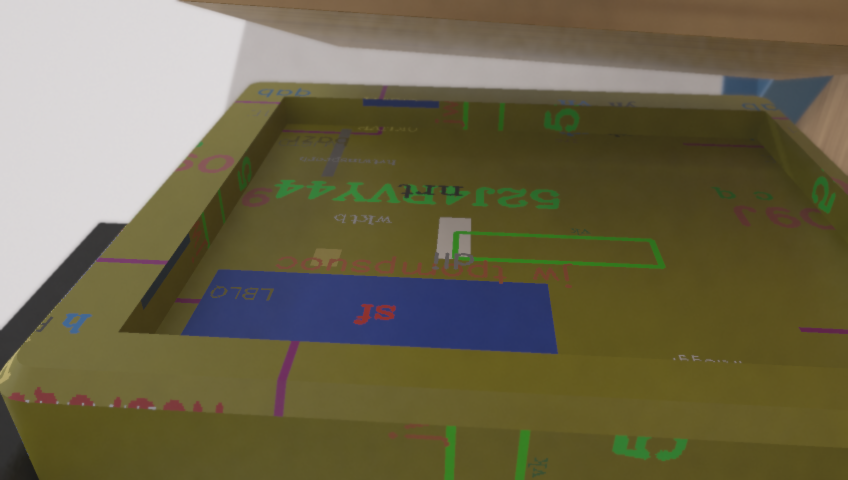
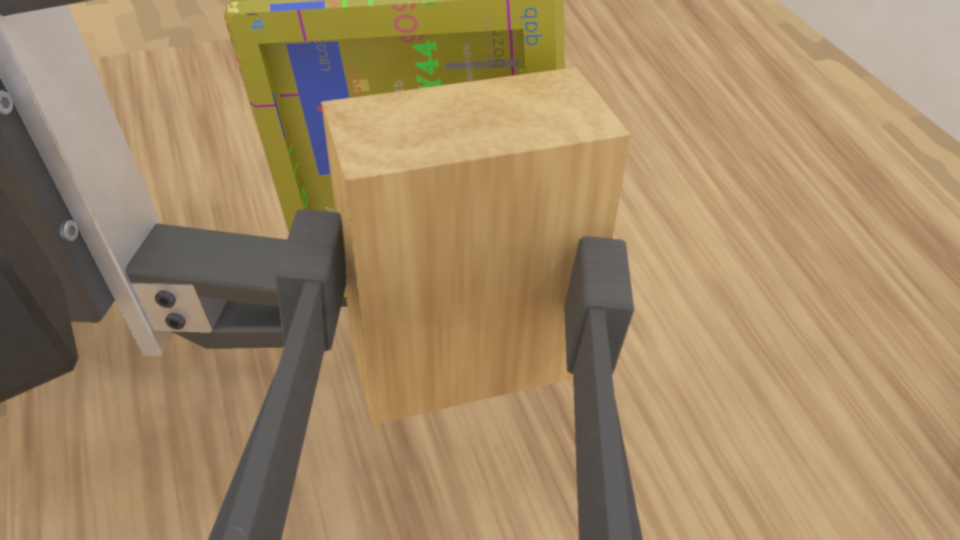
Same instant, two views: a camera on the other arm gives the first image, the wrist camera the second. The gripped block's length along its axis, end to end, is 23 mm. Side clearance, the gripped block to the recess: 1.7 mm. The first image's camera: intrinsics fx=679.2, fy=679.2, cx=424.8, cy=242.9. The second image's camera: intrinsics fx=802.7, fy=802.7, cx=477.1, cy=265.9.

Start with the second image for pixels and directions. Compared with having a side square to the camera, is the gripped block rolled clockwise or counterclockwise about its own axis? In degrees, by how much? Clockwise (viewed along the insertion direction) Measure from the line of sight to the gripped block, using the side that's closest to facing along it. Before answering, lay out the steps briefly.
Across its leading end, its midline runs from [338, 237] to [561, 198]
Square to the camera, that would run from [348, 264] to [559, 169]
So it's rolled about 19° clockwise
Answer: 19 deg clockwise
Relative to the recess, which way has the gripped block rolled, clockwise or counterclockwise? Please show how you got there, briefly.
Across its leading end, its midline runs from [338, 237] to [561, 198]
Matched to the recess, that would run from [340, 246] to [562, 189]
So it's rolled about 6° clockwise
Answer: clockwise
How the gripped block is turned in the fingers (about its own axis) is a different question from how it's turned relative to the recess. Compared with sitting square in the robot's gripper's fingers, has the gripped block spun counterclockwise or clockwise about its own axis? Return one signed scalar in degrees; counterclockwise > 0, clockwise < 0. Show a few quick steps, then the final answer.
Across its leading end, its midline runs from [338, 237] to [561, 198]
Square in the fingers, that would run from [338, 230] to [560, 204]
So it's rolled about 4° counterclockwise
Answer: 4
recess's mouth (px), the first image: [532, 190]
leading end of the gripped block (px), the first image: [556, 50]
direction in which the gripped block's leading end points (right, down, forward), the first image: [-0.08, 0.97, 0.22]
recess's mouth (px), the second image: [411, 177]
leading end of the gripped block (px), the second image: [453, 217]
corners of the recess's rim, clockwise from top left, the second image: [258, 43], [523, 28], [535, 285], [326, 291]
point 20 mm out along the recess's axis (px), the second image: [400, 238]
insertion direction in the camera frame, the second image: [0.05, -0.66, 0.75]
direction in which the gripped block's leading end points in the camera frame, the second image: [-0.29, -0.65, 0.70]
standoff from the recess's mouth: 11.4 mm
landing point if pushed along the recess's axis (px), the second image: [457, 184]
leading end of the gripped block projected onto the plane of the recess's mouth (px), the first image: [545, 151]
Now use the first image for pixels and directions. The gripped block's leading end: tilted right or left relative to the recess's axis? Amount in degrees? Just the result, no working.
1 deg left
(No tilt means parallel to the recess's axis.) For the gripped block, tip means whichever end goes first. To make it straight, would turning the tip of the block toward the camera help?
No
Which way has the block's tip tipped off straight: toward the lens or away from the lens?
Toward the lens, by 20°.
